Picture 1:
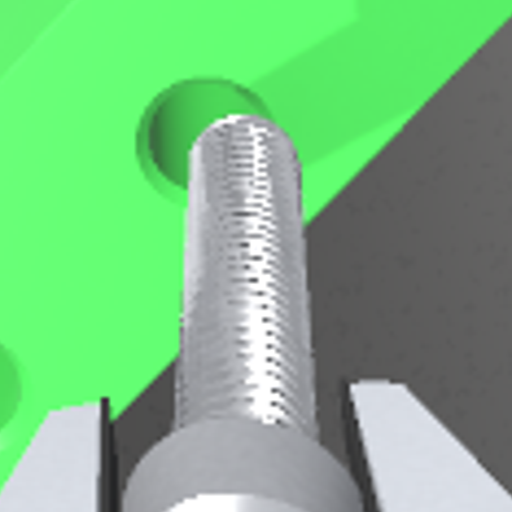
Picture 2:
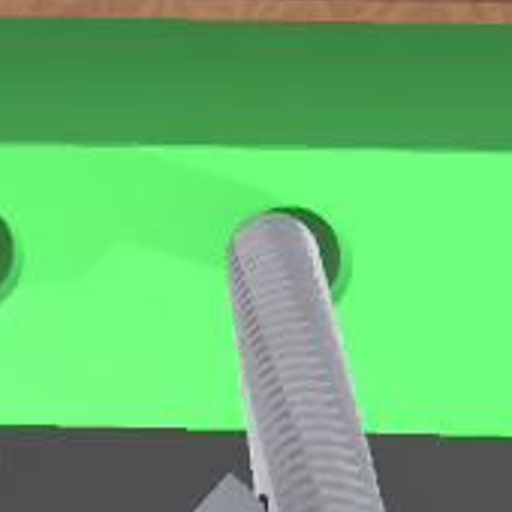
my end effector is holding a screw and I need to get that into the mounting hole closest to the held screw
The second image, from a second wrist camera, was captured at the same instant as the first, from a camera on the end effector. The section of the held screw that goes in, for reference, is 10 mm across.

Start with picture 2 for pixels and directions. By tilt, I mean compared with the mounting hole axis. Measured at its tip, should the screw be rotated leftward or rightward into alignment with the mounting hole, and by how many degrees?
Rightward, 4.7°
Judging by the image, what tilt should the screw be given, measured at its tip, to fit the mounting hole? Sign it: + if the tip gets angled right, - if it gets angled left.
4.7°
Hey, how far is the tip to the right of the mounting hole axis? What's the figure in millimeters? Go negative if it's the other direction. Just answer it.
-2.0
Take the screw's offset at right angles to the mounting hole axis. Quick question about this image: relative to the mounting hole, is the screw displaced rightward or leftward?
It's displaced leftward.
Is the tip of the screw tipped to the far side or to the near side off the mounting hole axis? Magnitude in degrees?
Near side, 1.9 degrees
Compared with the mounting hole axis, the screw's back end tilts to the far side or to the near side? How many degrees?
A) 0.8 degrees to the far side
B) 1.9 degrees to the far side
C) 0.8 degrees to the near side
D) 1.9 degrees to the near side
B
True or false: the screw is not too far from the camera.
True
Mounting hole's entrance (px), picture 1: (206, 144)
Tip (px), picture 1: (245, 162)
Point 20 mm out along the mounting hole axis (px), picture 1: (220, 248)
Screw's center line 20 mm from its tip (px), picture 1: (245, 281)
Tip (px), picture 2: (271, 256)
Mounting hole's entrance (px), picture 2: (290, 262)
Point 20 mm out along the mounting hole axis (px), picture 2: (298, 379)
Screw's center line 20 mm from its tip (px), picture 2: (295, 381)
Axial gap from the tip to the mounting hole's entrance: 3.5 mm
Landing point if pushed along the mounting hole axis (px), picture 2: (270, 238)
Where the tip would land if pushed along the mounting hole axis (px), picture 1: (242, 145)
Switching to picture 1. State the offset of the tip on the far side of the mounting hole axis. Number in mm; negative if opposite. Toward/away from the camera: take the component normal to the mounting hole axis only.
0.6
